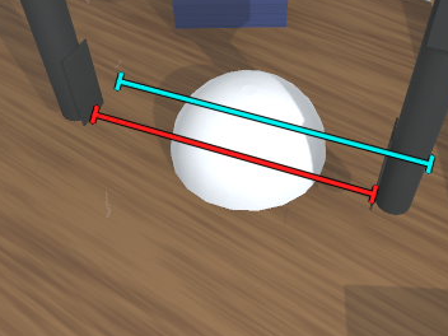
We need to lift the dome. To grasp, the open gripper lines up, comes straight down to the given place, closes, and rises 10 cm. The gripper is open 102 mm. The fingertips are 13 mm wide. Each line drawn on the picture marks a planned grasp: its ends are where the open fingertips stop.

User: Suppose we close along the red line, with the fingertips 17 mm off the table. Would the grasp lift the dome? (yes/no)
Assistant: no
